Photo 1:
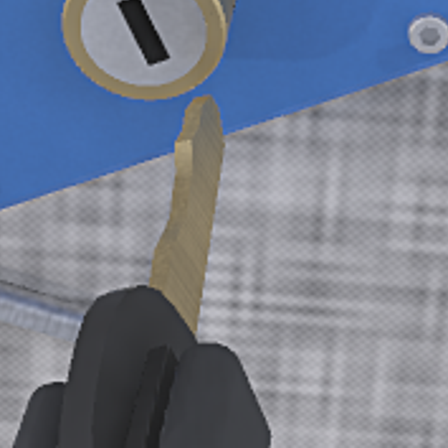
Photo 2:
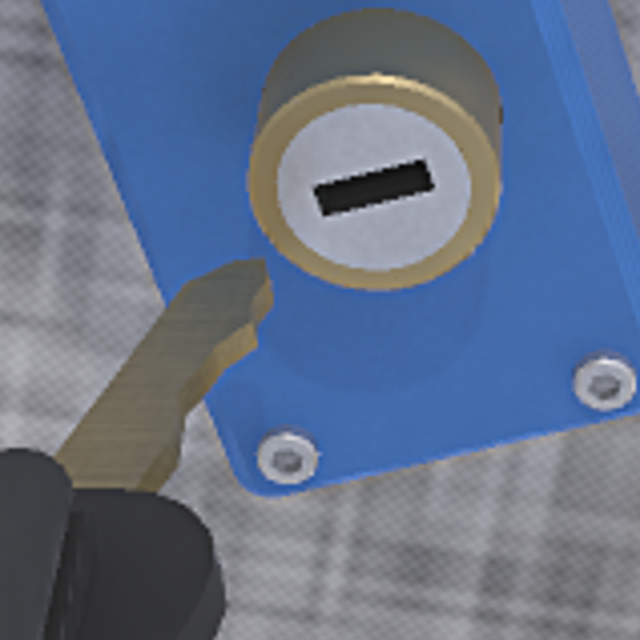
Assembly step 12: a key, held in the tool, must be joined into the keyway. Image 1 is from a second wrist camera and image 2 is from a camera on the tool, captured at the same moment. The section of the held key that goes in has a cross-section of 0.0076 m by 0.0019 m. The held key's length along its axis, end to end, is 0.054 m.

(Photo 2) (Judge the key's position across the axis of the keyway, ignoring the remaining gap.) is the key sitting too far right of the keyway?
no
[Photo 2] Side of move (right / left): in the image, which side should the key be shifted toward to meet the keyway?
Right
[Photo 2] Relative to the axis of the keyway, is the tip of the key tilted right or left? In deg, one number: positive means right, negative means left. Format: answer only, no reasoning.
16
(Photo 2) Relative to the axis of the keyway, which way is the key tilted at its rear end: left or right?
left
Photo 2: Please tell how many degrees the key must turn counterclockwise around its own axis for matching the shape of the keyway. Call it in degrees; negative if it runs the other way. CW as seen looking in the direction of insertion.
3
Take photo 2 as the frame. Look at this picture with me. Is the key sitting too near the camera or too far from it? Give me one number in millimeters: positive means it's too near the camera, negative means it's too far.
-7.1 mm
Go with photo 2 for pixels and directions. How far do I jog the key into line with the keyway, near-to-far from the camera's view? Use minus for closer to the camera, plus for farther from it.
-7.1 mm
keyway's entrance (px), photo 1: [143, 30]
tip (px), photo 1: [206, 102]
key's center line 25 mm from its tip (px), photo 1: [174, 296]
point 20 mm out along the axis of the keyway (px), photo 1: [109, 131]
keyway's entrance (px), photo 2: [373, 187]
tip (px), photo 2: [253, 271]
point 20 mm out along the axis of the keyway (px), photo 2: [355, 359]
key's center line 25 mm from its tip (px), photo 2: [103, 479]
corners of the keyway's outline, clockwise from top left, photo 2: [311, 186], [424, 158], [435, 189], [323, 217]
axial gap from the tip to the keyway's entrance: 1.6 mm
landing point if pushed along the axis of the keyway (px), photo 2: [255, 258]
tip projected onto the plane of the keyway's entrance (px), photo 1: [208, 95]
